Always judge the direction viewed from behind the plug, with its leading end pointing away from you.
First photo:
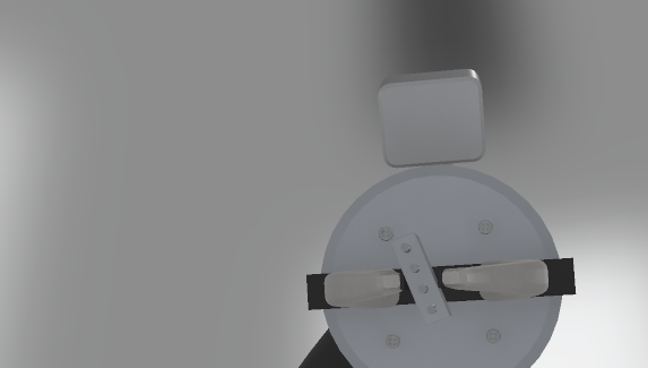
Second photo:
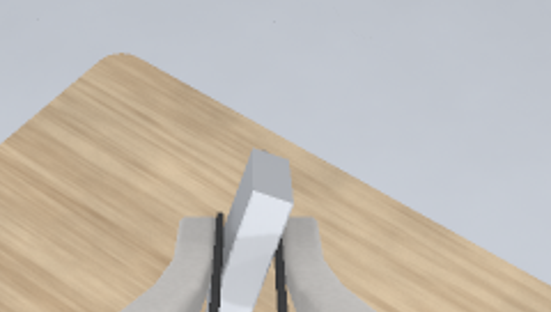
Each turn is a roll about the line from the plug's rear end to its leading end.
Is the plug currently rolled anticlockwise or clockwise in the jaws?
clockwise
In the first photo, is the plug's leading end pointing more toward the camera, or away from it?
toward
